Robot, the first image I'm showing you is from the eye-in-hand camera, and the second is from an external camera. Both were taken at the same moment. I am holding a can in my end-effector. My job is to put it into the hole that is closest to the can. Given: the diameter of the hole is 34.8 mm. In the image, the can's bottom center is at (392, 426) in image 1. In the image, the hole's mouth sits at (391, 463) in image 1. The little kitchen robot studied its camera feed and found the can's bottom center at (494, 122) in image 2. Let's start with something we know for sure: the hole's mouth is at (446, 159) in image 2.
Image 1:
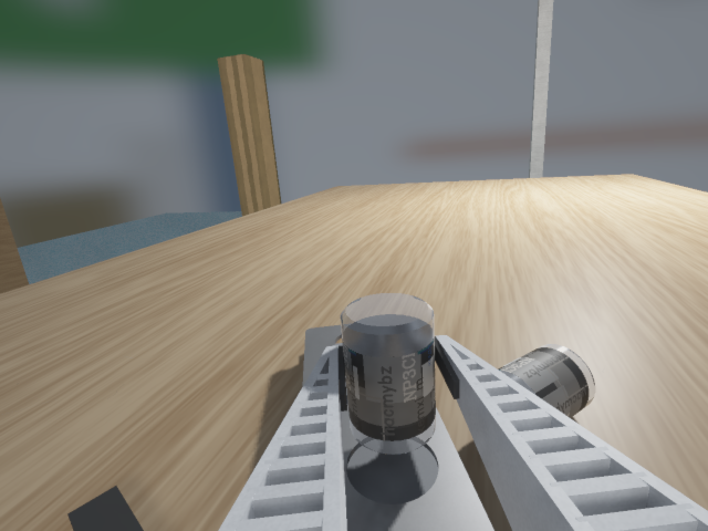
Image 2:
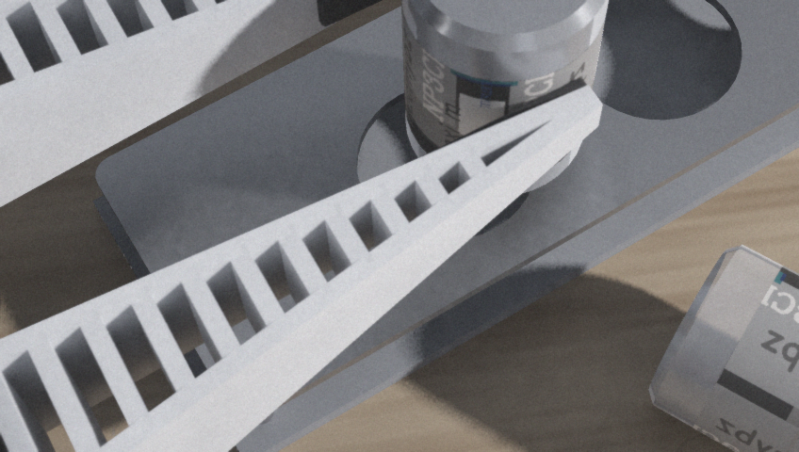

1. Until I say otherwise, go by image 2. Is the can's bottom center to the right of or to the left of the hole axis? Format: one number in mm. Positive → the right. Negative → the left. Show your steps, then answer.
Bottom at (494, 122), hole at (446, 159)
Gap along the axis ≈ 9.4 mm
Pushed straight in, it lands at (492, 147)
Its miss has a component of 45.8 px to the right
Scale that way ≈ 5.18 px/mm
Offset = 45.8 / 5.18 = 8.8 mm
Answer: +8.8

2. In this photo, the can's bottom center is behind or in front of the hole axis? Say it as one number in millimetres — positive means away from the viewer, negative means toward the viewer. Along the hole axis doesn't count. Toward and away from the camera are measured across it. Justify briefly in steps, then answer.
Image 2: bottom at (494, 122), hole at (446, 159)
Image 1: bottom at (392, 426), hole at (391, 463)
Let g be the gap along the axis, d the offset away from image 2's camera, and s the offset to the right in image 2
s ≈ 8.8 mm
In image 2 it looks 7.0 mm out along the axis: 0.49 g + 0.87 d - 0.03 s = 7.0
In image 1 it looks 13.2 mm out along the axis: 0.72 g + 0.31 d + 0.62 s = 13.2
Solving: g = 9.5 mm, d = 3.0 mm
Answer: +3.0
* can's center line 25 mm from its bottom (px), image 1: (389, 370)
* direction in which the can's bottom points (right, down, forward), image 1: [0.07, 0.96, 0.28]
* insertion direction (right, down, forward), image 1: [0.07, 0.96, 0.28]
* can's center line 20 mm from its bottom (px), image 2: (499, 64)
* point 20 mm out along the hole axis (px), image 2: (447, 105)
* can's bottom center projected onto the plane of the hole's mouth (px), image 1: (393, 445)

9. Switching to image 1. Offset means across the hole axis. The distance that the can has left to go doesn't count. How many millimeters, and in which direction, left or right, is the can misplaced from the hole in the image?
1.2 mm, right

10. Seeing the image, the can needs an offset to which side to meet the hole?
The left
